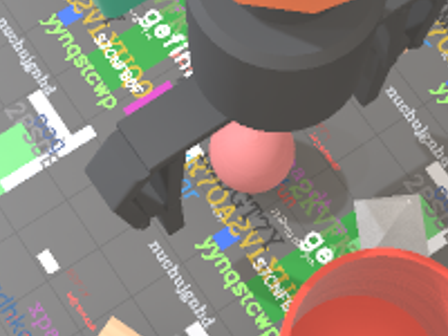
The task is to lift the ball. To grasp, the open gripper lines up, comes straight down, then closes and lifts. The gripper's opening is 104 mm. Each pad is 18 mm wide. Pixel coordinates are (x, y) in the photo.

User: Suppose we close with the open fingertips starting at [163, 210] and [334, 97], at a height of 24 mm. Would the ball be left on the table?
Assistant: No.
